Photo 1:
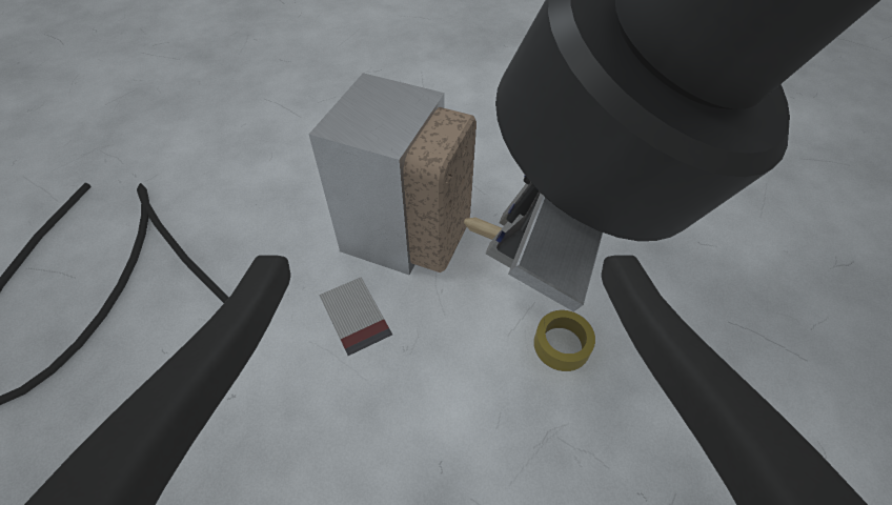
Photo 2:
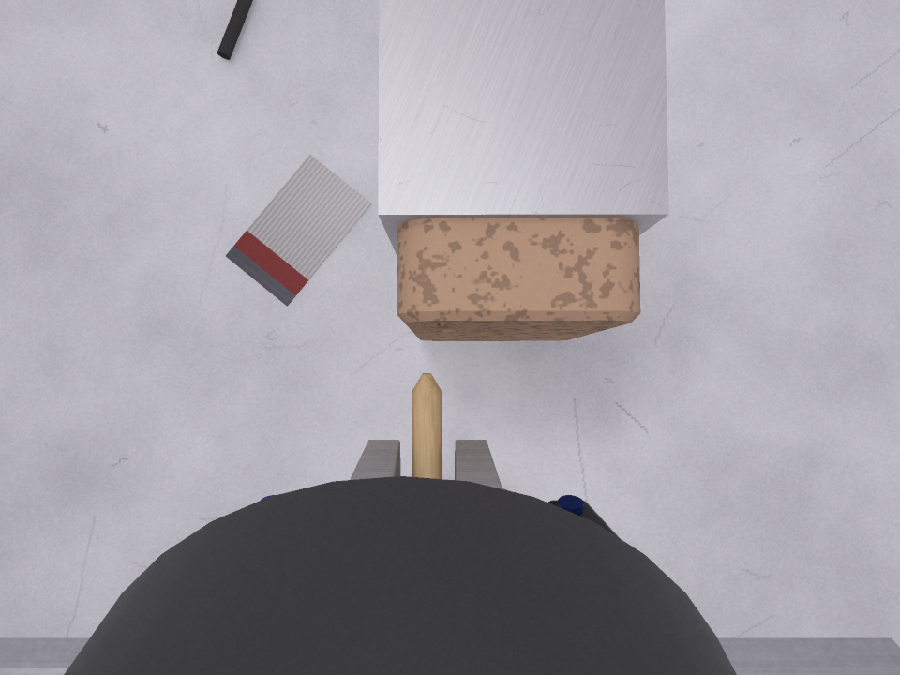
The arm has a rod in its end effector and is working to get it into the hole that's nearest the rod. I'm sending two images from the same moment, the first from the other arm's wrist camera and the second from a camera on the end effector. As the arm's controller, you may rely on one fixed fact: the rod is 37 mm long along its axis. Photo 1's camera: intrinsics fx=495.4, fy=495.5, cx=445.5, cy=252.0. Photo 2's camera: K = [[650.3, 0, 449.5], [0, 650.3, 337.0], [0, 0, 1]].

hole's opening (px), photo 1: (449,206)
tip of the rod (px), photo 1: (464,220)
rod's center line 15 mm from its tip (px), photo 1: (494,233)
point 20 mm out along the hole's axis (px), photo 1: (489,218)
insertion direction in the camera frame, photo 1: [-0.93, -0.30, 0.22]
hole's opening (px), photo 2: (445,330)
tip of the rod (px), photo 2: (426,373)
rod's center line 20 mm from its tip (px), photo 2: (427,462)
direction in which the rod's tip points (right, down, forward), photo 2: [0.00, -1.00, -0.09]
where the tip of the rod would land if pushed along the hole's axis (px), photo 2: (426,331)
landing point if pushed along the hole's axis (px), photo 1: (445,215)
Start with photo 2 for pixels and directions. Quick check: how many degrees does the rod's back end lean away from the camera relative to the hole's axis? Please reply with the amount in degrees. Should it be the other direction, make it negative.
8
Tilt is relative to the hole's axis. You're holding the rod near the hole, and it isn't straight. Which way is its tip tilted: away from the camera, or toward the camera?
toward
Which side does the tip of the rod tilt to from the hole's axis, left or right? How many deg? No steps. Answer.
0 deg
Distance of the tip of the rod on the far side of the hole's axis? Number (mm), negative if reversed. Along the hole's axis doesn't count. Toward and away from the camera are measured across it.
1.4
